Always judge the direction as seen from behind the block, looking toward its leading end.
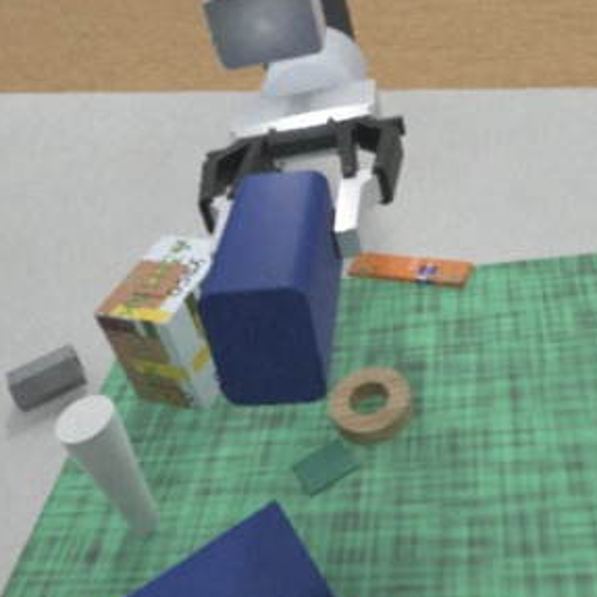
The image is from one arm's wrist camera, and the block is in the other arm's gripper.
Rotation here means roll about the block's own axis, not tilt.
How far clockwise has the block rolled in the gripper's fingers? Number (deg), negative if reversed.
-5
